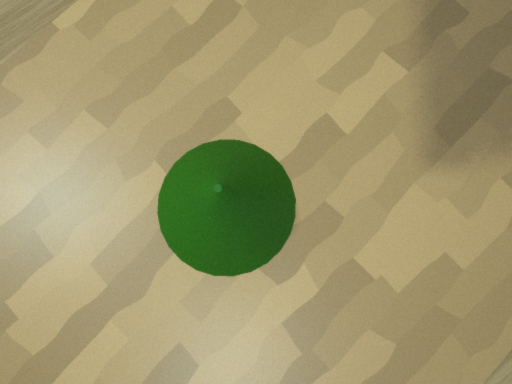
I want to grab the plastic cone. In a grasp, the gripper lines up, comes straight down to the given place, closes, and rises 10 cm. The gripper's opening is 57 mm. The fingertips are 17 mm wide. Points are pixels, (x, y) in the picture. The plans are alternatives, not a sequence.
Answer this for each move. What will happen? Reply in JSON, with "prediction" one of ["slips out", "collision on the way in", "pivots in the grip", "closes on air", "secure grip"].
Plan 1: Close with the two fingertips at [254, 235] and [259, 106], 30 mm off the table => {"prediction": "slips out"}
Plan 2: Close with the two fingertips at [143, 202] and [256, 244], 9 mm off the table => {"prediction": "collision on the way in"}
